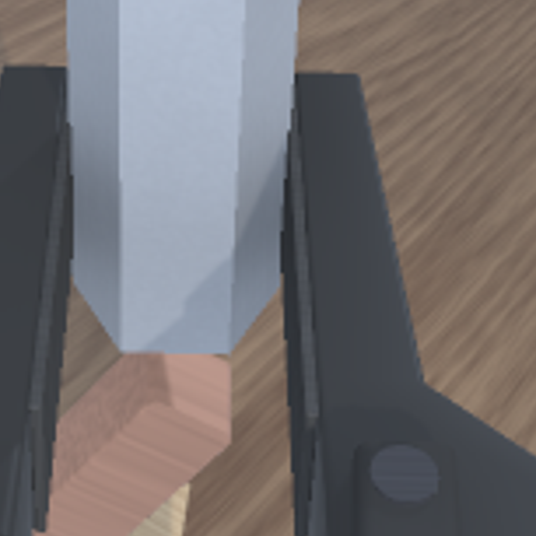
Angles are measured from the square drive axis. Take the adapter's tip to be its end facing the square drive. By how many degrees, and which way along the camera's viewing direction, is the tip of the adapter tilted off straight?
17° away from the camera

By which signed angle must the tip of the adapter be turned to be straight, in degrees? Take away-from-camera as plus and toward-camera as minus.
-17°

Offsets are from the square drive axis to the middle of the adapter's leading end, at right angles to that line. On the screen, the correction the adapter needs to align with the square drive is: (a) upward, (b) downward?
(b) downward

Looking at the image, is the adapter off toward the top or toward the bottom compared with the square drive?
It's off toward the top of the image.

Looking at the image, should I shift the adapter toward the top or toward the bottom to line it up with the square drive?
Shift it toward the bottom of the image.

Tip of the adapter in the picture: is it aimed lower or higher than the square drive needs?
lower
